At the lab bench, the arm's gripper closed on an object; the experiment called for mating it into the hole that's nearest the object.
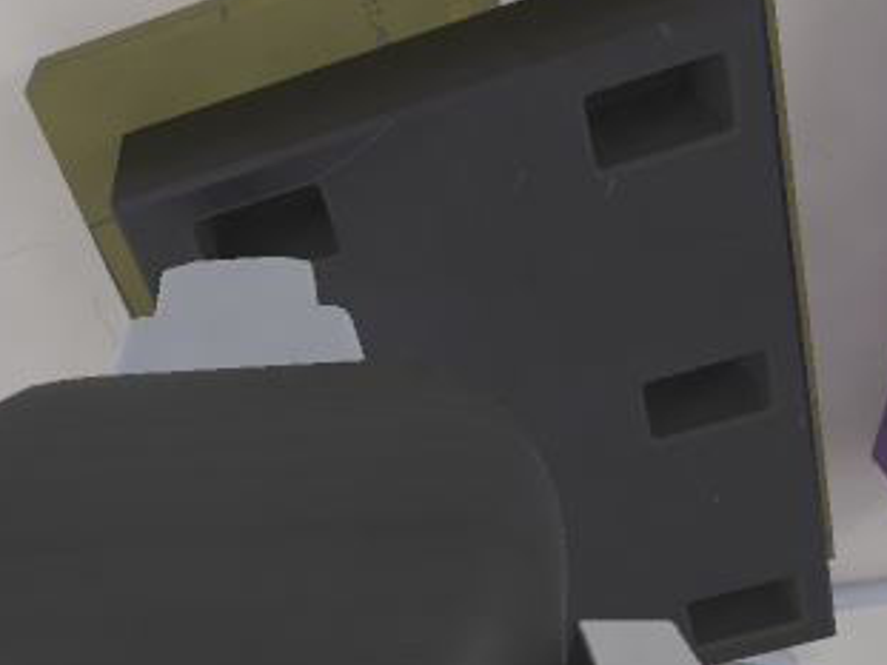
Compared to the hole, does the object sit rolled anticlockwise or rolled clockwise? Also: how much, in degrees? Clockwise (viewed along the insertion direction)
15° clockwise

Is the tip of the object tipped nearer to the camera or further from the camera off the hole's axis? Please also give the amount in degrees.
6° further

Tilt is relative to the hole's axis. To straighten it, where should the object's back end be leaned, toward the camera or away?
It should be leaned away from the camera.

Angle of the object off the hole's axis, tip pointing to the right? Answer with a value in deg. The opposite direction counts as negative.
1

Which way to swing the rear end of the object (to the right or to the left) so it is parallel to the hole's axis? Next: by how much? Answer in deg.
1° right

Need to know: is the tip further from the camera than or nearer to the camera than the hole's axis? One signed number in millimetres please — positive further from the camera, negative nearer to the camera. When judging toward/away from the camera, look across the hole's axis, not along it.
0.2
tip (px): (239, 284)
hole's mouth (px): (266, 240)
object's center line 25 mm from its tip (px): (239, 366)
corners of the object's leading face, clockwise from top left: (192, 261), (283, 256), (286, 307), (196, 312)
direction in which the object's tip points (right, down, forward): [0.00, -0.39, 0.92]
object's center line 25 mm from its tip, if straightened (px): (244, 383)
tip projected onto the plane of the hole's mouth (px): (237, 244)
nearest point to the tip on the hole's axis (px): (270, 281)
